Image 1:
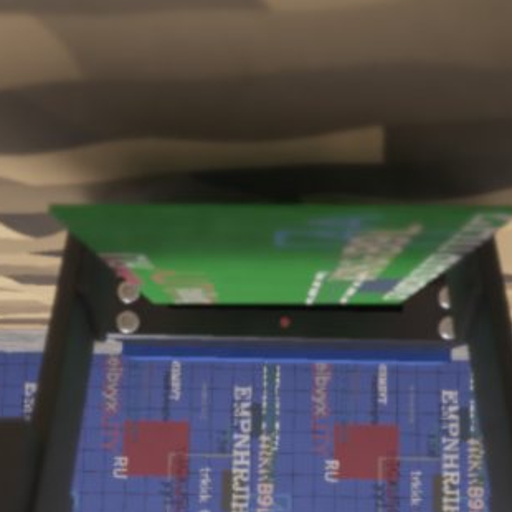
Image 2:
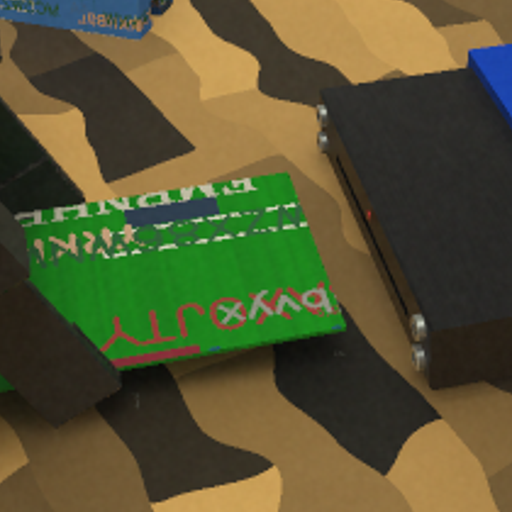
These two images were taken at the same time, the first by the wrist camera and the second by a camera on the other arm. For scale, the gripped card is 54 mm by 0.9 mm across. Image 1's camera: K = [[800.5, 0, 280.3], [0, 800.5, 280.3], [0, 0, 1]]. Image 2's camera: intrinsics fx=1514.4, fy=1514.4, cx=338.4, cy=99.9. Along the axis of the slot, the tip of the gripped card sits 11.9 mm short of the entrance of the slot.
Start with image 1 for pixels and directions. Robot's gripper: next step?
Move the gripped card 2.0 mm right. Then guide it straight in.
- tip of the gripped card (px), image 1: [276, 301]
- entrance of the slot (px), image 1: [285, 305]
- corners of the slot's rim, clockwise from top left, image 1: [168, 299], [401, 303], [401, 312], [168, 308]
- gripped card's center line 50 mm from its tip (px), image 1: [280, 262]
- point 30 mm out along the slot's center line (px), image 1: [286, 289]
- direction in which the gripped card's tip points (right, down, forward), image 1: [-0.02, 0.15, 0.99]
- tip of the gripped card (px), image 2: [315, 245]
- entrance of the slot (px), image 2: [369, 231]
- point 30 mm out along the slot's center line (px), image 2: [225, 255]
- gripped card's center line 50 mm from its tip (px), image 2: [66, 286]
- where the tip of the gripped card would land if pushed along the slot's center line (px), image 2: [372, 235]
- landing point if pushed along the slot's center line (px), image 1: [276, 306]

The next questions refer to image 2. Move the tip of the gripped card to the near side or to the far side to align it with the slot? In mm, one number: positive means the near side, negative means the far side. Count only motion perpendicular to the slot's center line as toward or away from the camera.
-1.7
